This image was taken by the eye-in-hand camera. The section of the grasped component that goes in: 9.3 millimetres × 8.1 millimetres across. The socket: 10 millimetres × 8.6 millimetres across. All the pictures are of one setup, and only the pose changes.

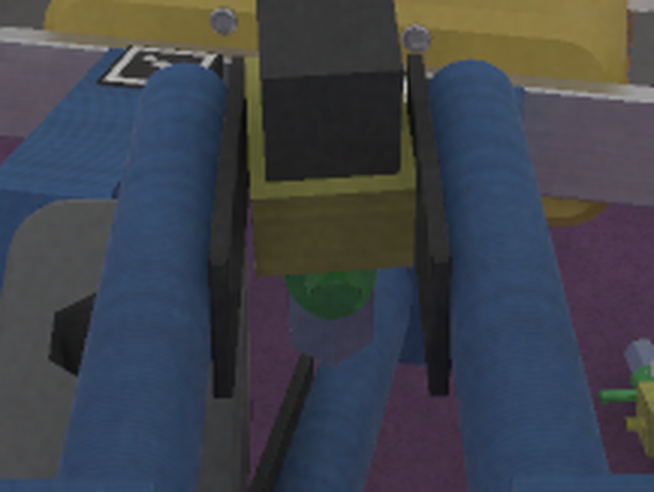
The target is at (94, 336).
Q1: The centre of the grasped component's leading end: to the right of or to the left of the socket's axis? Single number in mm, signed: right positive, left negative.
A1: 23.3
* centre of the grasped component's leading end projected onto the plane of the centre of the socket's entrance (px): (329, 336)
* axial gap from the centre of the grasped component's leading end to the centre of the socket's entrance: 2.4 mm

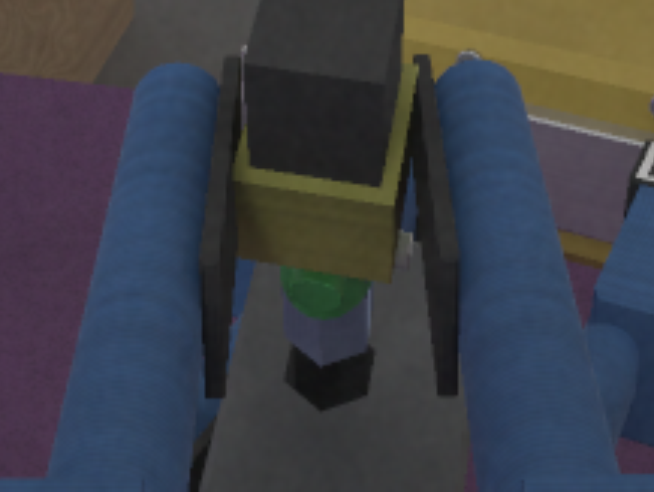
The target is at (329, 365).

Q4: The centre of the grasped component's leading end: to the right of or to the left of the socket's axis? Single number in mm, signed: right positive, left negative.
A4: 0.0

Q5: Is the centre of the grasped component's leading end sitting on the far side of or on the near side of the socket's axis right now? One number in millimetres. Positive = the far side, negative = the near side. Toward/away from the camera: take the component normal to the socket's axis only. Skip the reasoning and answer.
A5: 0.0
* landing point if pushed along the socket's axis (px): (329, 365)
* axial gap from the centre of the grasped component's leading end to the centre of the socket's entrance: 7.9 mm

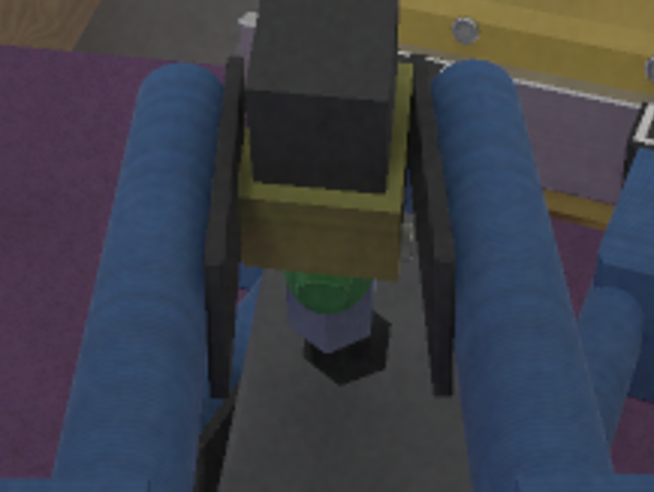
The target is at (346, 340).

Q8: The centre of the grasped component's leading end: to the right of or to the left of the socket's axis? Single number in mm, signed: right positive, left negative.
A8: -1.5

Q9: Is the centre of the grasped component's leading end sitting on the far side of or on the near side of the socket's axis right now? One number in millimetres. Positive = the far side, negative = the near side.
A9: -0.9
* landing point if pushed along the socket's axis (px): (332, 348)
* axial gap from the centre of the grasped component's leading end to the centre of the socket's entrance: 7.6 mm

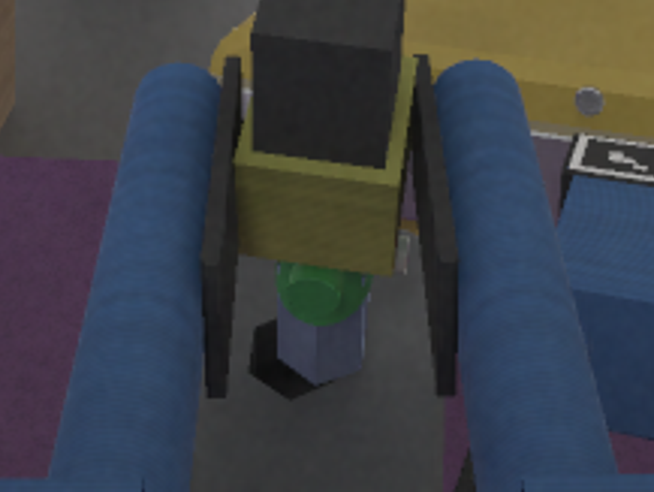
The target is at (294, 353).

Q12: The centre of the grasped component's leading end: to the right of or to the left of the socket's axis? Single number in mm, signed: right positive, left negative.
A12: 2.7

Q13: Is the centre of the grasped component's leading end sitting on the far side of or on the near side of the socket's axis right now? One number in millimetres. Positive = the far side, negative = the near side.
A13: -1.1
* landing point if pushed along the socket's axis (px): (322, 363)
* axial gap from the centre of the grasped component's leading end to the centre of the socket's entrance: 3.2 mm

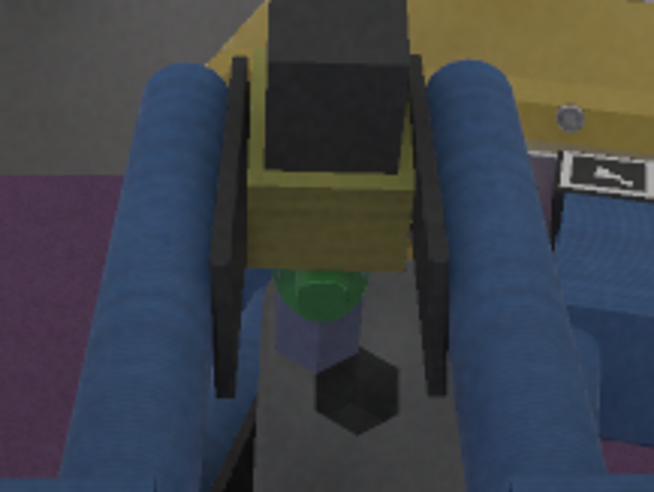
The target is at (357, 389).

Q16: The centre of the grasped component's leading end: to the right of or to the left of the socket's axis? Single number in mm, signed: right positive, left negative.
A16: -4.6

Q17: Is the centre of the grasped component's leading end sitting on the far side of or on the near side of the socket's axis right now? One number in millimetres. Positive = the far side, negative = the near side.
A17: -0.5
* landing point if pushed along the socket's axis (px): (312, 389)
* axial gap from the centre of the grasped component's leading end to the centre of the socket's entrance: 10.4 mm

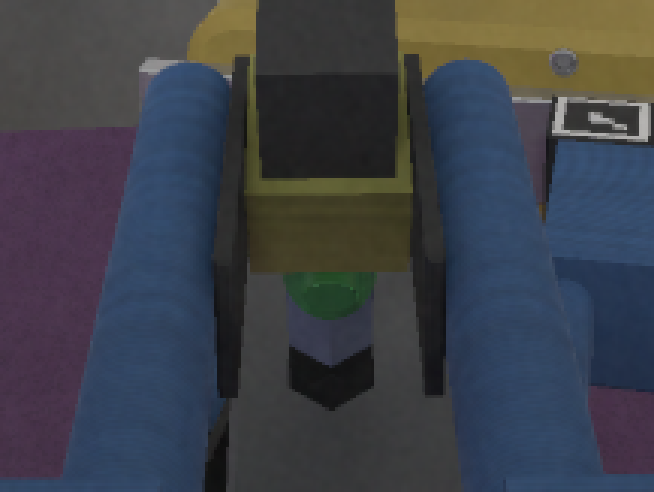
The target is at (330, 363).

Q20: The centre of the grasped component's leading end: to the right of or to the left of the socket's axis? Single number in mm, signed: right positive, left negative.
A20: 0.0

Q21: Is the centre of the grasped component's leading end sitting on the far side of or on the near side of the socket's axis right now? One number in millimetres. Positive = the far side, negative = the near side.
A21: 0.0
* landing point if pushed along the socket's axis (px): (330, 363)
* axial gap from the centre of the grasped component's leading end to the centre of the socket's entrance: 7.5 mm

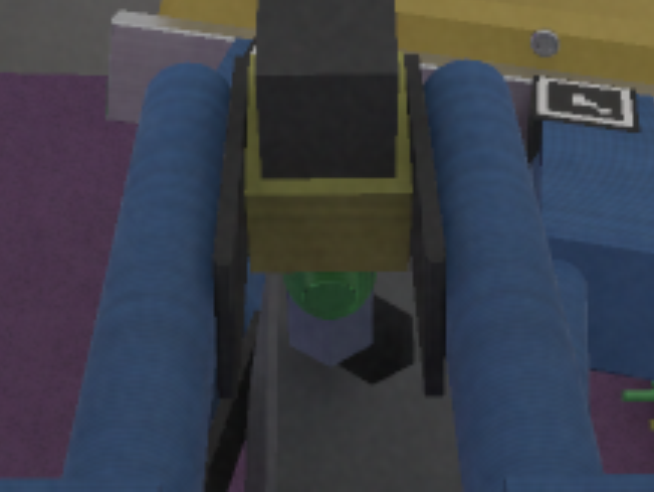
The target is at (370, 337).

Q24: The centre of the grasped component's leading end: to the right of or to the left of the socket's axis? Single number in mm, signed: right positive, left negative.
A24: -4.2

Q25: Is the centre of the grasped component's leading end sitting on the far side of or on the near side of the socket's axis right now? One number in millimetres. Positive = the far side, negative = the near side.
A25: -1.0
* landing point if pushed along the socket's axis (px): (328, 335)
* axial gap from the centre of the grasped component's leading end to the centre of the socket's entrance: 2.1 mm

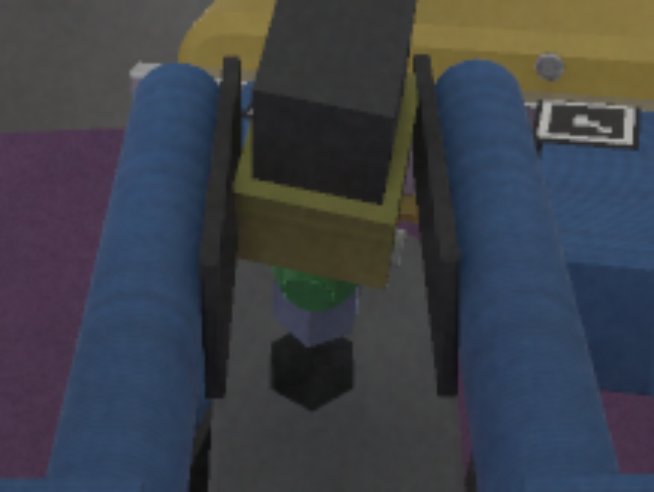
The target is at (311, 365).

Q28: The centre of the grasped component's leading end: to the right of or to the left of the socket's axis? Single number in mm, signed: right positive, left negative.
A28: 0.7

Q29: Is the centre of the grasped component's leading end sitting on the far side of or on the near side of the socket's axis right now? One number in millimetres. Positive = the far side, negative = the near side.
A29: 1.3
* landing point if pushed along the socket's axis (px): (317, 353)
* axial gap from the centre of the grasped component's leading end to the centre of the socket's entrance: 9.5 mm
